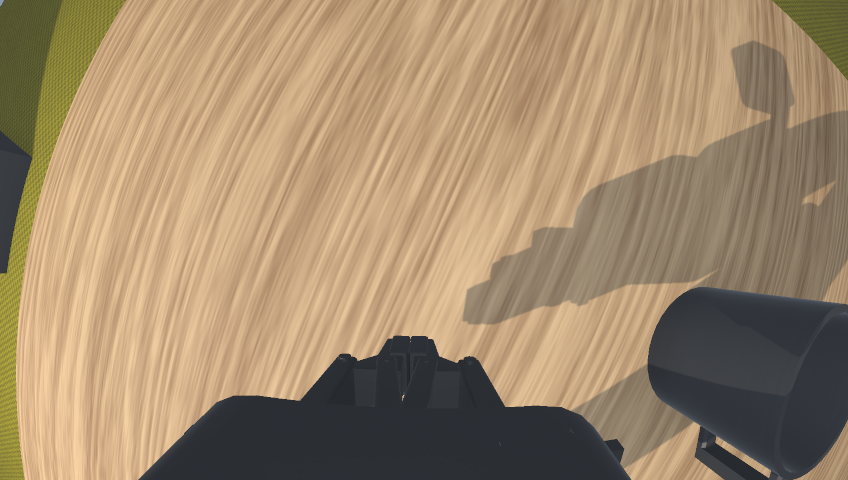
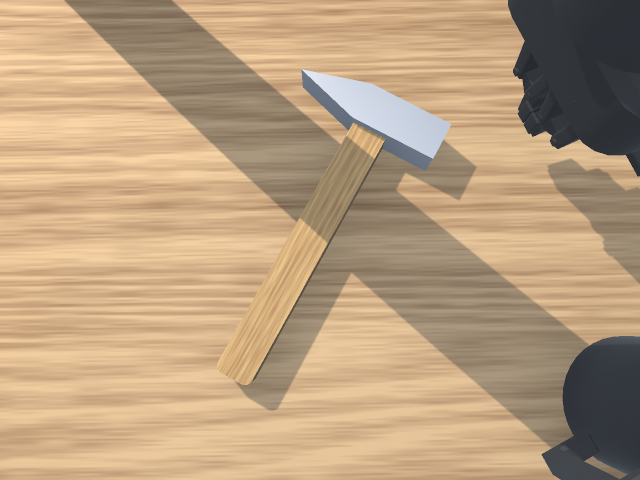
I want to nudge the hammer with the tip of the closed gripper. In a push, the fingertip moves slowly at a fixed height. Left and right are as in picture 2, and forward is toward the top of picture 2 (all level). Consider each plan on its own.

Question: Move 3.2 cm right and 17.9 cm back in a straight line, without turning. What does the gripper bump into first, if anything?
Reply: The mug

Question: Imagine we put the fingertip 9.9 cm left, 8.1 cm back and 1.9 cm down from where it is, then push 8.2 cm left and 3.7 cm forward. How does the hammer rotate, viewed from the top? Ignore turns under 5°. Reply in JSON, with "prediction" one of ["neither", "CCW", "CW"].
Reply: {"prediction": "CW"}

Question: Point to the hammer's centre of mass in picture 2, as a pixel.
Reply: [374, 133]

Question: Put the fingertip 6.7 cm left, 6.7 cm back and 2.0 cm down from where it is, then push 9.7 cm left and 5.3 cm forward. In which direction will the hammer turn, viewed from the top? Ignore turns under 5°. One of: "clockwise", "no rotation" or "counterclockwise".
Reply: clockwise

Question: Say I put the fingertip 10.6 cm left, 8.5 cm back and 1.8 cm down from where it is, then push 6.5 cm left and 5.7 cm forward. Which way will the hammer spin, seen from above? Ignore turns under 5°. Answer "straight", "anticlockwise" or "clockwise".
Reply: clockwise
